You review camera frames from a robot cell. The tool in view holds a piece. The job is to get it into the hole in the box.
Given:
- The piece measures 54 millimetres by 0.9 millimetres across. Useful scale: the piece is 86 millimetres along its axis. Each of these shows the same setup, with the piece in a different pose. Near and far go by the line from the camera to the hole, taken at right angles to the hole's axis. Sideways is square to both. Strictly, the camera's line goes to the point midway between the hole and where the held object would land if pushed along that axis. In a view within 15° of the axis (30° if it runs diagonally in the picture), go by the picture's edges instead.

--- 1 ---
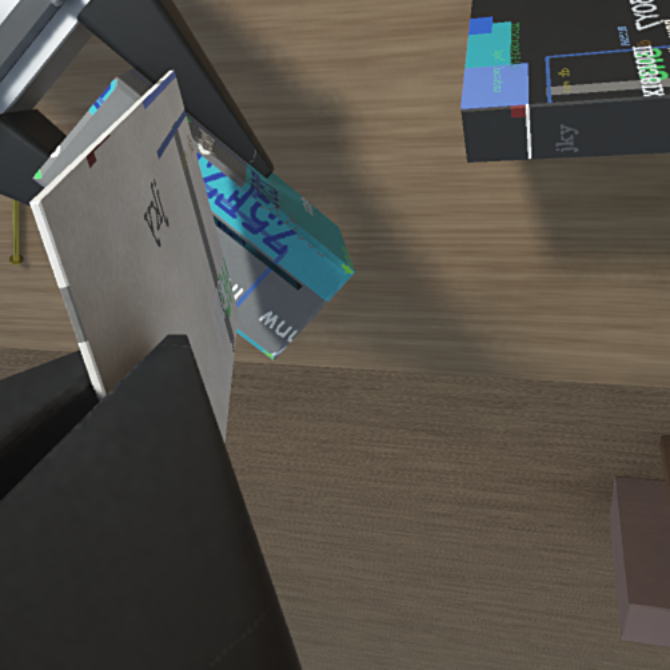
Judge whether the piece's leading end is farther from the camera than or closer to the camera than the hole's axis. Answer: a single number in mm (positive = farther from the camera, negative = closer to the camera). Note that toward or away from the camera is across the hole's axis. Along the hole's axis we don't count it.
-6.7
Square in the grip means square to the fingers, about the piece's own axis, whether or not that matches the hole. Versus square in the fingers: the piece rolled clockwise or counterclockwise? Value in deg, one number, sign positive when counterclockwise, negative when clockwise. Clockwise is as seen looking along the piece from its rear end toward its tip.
11
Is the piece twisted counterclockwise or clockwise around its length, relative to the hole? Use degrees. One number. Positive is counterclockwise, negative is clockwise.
-37
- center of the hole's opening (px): (208, 215)
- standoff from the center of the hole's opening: 10.3 mm

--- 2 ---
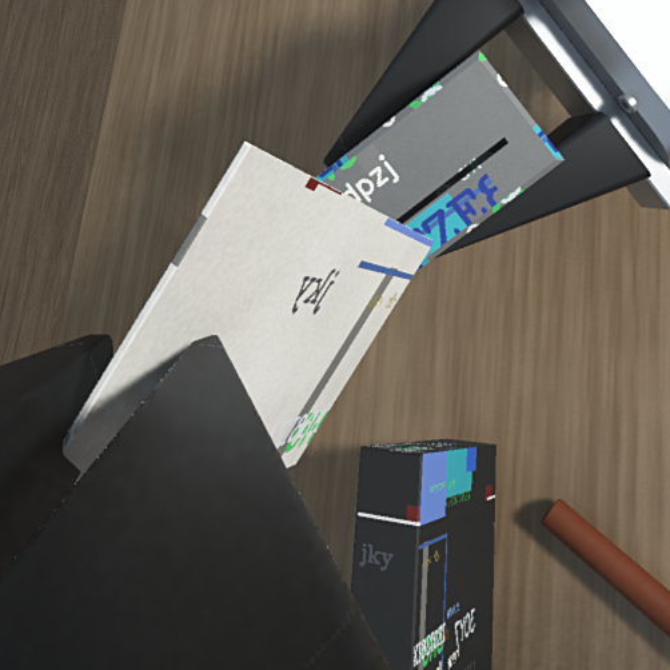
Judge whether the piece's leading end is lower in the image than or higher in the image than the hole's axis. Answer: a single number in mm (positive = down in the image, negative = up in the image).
26.3
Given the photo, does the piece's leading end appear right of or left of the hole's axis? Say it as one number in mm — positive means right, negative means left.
-8.2
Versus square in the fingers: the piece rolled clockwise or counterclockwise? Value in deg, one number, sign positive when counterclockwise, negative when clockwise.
-34
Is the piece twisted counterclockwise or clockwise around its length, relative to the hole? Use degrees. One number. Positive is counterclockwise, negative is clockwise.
21
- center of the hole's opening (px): (403, 219)
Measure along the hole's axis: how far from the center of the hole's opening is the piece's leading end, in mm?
Unclear from nearly end-on: about 0 to 17 mm. A look from the side would settle it.

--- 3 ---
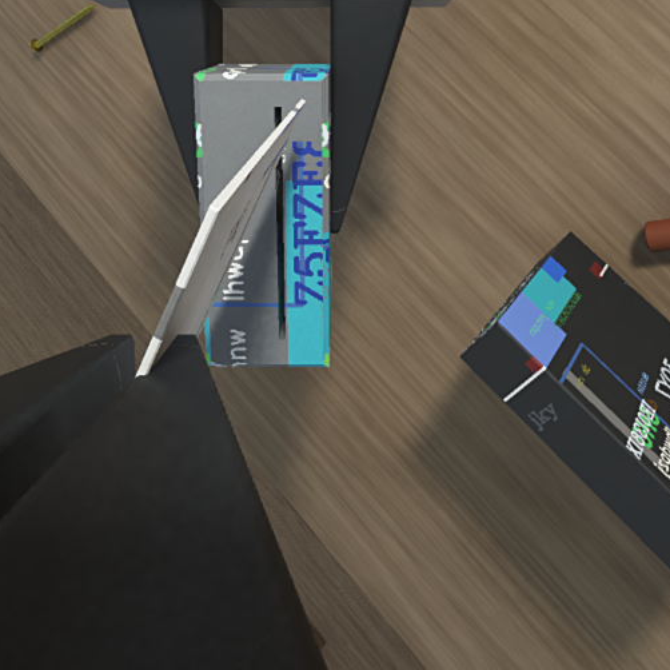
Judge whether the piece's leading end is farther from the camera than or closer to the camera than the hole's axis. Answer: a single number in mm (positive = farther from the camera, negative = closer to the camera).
-3.3
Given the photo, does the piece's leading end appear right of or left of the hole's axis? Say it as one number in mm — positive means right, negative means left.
-6.8
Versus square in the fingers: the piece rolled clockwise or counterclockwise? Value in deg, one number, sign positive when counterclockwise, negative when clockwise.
-25
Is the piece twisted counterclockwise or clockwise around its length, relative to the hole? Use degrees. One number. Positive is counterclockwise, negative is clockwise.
-25
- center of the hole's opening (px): (280, 227)
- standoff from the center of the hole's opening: 10.9 mm

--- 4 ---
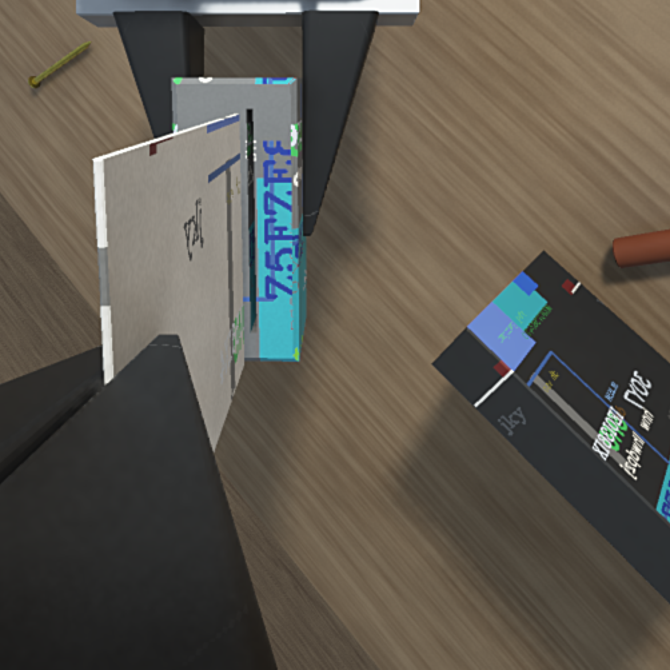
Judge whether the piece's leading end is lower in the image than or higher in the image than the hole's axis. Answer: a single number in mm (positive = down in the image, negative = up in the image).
0.0
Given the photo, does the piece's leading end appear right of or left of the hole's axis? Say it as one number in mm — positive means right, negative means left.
0.0
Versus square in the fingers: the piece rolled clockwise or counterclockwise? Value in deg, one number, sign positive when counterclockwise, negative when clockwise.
0
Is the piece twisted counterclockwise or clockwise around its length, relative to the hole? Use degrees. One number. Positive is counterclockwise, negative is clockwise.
0
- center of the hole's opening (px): (251, 223)
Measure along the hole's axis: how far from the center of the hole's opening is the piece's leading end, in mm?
Unclear from nearly end-on: about 9 to 28 mm. A look from the side would settle it.

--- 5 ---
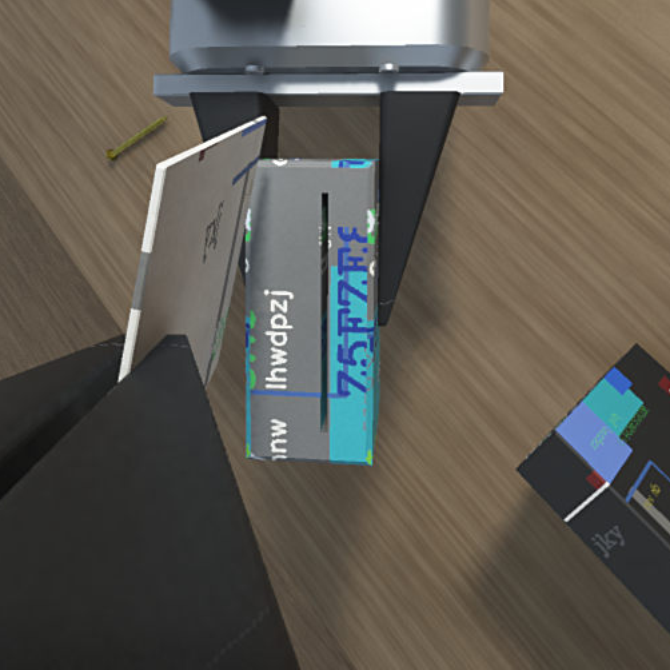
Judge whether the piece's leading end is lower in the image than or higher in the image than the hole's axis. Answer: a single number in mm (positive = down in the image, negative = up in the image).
-17.5
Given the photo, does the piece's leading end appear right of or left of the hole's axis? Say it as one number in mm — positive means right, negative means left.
-16.7
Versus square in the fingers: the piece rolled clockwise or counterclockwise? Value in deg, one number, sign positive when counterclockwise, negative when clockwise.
-12
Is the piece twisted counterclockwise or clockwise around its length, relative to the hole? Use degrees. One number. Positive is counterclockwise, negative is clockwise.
-12
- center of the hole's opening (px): (324, 313)
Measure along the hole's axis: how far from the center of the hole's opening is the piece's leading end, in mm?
Unclear from nearly end-on: about 1 to 19 mm. A look from the side would settle it.

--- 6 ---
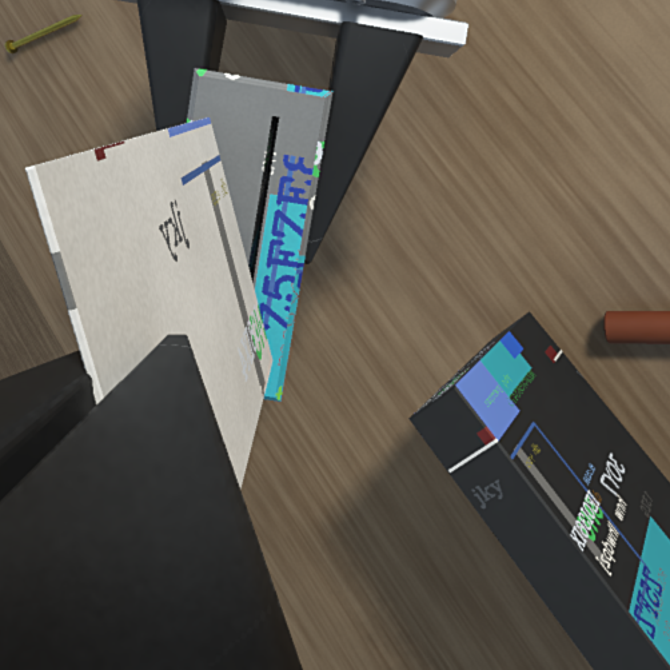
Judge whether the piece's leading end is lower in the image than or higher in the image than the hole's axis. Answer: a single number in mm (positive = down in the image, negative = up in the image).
-0.5
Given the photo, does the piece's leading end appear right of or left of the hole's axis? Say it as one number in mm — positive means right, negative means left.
-3.2
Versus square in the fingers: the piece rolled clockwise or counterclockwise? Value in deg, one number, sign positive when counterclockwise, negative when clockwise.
13
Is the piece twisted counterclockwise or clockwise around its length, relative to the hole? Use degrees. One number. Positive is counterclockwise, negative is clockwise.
23
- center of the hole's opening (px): (255, 242)
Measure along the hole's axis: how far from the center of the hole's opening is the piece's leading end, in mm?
Unclear from nearly end-on: about 0 to 9 mm. A look from the side would settle it.

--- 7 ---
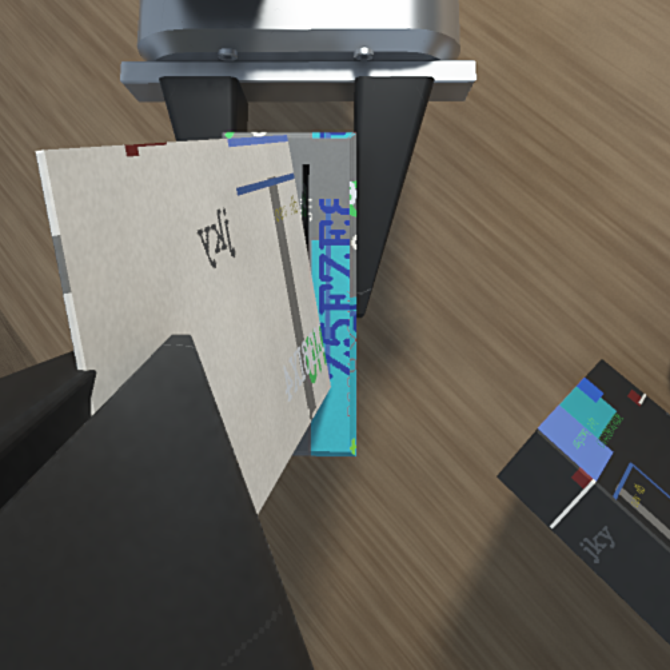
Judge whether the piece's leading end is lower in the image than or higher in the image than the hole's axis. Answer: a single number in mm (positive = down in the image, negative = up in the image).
-6.2
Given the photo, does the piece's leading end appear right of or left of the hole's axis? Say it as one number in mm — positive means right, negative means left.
0.6
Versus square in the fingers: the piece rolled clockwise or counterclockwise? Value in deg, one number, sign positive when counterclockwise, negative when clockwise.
10
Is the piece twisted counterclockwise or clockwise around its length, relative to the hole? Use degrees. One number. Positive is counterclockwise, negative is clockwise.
9
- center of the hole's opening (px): (305, 290)
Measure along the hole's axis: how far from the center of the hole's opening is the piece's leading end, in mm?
Unclear from nearly end-on: about 0 to 11 mm. A look from the side would settle it.

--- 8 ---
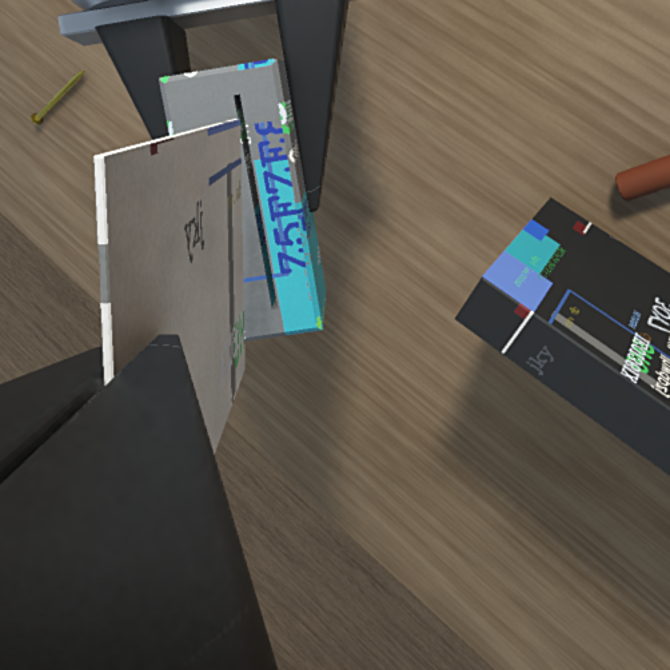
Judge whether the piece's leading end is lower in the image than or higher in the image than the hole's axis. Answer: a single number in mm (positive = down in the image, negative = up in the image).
4.3
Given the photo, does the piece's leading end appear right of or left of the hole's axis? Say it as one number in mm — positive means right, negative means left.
-0.1
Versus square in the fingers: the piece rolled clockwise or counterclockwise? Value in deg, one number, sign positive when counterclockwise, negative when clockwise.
0
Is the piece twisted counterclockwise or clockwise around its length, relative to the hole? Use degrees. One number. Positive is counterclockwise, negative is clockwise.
-9
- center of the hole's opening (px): (256, 204)
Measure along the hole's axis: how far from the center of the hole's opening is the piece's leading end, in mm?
Unclear from nearly end-on: about 16 to 35 mm. A look from the side would settle it.
